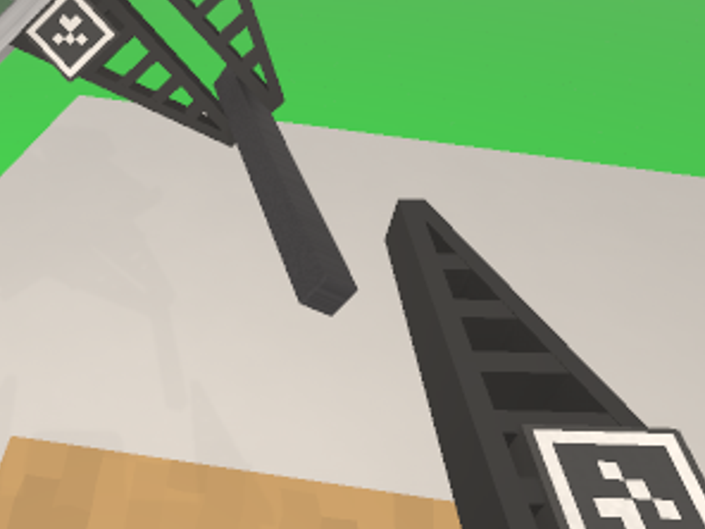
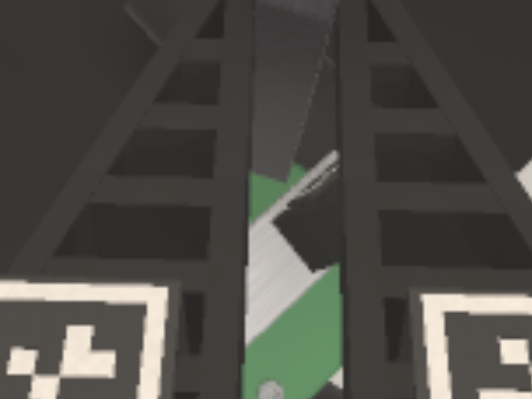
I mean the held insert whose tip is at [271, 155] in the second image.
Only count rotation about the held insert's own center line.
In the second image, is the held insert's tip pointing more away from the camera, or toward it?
away

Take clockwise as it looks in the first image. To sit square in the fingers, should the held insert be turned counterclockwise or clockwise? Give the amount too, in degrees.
clockwise, 16 degrees
